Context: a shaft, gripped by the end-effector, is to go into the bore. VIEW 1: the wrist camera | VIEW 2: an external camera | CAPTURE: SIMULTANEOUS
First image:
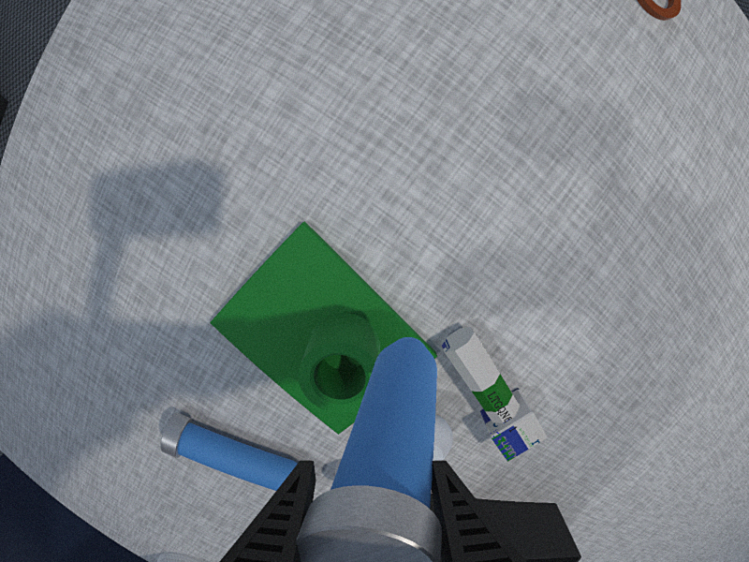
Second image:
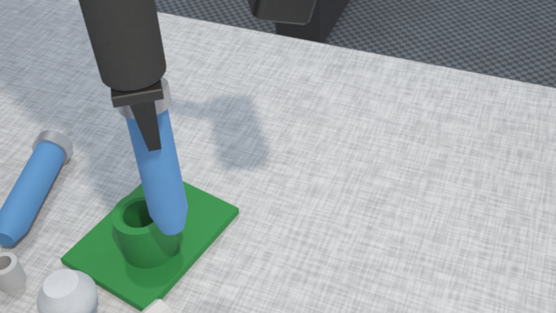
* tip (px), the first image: (408, 353)
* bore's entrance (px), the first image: (339, 379)
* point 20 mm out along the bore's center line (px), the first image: (335, 403)
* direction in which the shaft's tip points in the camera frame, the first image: [0.16, -0.28, 0.95]
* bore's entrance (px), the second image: (140, 212)
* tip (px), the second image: (172, 227)
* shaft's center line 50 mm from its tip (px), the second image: (157, 162)
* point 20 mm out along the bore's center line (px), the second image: (134, 191)
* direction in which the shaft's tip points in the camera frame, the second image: [0.08, 0.82, 0.57]
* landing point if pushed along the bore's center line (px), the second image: (175, 240)
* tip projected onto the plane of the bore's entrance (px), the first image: (406, 339)
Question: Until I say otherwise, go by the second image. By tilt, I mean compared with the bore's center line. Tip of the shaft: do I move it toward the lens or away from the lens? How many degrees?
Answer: Away from the lens, 9°
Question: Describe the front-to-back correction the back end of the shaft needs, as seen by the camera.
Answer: Leaning toward the camera
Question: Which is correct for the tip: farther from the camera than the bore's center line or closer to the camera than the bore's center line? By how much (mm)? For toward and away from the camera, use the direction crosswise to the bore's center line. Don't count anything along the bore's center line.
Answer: closer, 32.1 mm
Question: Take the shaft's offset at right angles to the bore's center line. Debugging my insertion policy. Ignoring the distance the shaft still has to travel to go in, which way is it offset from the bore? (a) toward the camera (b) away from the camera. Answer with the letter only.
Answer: a
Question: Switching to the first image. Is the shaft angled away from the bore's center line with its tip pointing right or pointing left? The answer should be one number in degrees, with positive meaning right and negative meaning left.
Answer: +9
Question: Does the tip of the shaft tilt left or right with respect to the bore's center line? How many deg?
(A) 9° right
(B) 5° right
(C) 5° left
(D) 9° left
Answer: A
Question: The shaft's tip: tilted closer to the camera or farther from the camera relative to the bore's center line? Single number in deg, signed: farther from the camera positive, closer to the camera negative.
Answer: 0
